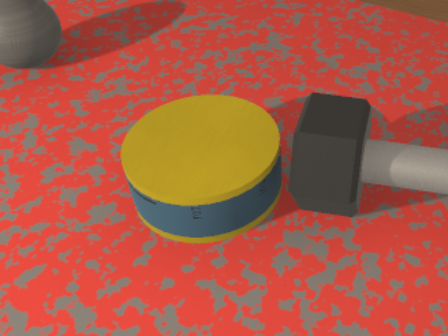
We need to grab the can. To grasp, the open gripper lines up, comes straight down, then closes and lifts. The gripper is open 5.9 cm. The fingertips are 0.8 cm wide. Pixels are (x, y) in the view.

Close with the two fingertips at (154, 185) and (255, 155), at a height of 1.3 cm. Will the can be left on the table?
Yes
